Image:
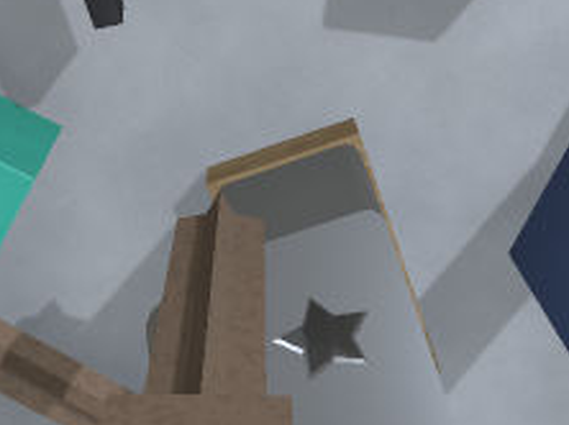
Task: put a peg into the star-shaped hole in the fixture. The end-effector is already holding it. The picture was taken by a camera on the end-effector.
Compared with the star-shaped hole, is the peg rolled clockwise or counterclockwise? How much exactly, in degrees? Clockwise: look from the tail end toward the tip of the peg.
20° clockwise

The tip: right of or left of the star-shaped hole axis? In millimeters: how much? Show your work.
Tip at (220, 231), star-shaped hole at (325, 339)
Gap along the axis ≈ 4.9 mm
Pushed straight in, it lands at (221, 222)
Its miss has a component of 93.8 px left
Scale that way ≈ 4.15 px/mm
Offset = 93.8 / 4.15 = 22.6 mm
Final answer: 22.6 mm left

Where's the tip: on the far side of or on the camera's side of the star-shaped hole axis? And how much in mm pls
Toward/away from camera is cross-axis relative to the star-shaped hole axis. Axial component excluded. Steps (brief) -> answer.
Tip at (220, 231), star-shaped hole at (325, 339)
Gap along the axis ≈ 4.9 mm
Pushed straight in, it lands at (221, 222)
Its miss has a component of 124.8 px towards the camera
Scale that way ≈ 3.61 px/mm
Offset = 124.8 / 3.61 = 34.6 mm
Final answer: 34.6 mm to the camera's side

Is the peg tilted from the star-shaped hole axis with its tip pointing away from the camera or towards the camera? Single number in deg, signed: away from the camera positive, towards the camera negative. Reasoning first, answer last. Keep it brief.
Tip at (220, 231)
50 mm back along its center line: (208, 366)
If it were straight, that would be at (216, 364)
The difference has a component of 1.0 px away from the camera
At about 4.79 px/mm, that's 1.0 / 4.79 = 0.2 mm
Its tail end leans asin(0.2 / 50) = 0° that way
Final answer: 0

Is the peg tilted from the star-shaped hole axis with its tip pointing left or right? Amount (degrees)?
2° right

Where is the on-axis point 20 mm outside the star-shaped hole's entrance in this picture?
(334, 390)

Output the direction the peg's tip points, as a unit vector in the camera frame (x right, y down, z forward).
[0.03, -0.36, 0.93]
